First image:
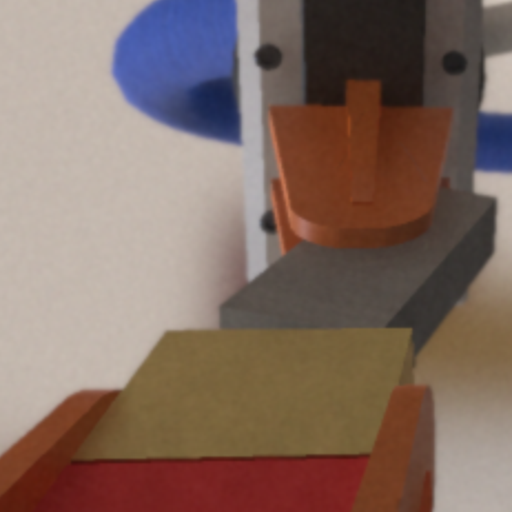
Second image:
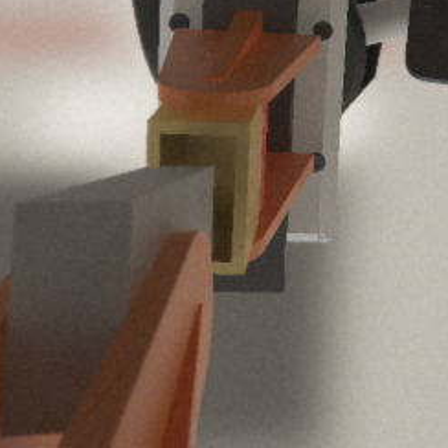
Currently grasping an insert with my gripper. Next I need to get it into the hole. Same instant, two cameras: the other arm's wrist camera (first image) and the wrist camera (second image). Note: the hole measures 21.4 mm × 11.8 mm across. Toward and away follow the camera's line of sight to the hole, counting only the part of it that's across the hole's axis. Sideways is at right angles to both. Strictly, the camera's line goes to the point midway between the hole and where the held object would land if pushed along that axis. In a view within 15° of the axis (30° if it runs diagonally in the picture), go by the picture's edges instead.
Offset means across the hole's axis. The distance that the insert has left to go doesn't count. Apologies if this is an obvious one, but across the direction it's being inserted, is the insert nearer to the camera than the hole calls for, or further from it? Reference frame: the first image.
further

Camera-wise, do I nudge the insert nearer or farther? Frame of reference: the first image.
nearer

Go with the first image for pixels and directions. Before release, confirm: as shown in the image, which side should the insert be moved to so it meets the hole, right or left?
Right

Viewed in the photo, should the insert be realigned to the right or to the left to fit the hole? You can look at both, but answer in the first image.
Right

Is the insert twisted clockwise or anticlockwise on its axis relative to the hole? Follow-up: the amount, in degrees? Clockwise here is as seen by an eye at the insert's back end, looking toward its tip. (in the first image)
anticlockwise, 3.1 deg

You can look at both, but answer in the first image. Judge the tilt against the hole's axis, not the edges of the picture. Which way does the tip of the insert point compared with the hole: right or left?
Left

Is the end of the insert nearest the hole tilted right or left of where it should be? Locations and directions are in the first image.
left

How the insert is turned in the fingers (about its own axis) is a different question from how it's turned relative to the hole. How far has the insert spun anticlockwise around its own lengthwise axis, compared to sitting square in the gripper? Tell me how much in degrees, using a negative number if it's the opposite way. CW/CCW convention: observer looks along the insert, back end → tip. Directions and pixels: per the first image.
0.2

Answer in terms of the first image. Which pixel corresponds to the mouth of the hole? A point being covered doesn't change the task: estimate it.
[296, 391]

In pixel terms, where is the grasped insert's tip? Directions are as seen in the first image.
[296, 359]

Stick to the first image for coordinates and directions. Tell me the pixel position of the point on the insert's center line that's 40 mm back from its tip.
[429, 224]

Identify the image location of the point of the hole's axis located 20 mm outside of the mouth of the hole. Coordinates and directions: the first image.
[335, 300]

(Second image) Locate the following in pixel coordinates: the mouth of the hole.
[196, 199]

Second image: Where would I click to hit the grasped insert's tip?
[176, 234]

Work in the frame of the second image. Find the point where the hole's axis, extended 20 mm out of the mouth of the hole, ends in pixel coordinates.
[165, 259]

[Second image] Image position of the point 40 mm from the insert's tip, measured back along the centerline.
[83, 303]

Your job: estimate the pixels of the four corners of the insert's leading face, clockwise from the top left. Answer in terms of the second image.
[143, 167], [213, 165], [210, 302], [138, 305]

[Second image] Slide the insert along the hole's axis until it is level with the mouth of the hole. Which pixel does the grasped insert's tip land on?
[188, 211]

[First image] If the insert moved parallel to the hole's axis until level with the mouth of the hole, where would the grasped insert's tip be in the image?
[277, 401]

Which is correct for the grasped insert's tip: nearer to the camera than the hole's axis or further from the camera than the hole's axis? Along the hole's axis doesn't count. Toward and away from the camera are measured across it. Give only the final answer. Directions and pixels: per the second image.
further

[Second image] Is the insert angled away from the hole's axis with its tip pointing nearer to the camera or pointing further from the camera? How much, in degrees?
further, 14.9 deg

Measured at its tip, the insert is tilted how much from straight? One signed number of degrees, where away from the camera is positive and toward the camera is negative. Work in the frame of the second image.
+14.9°
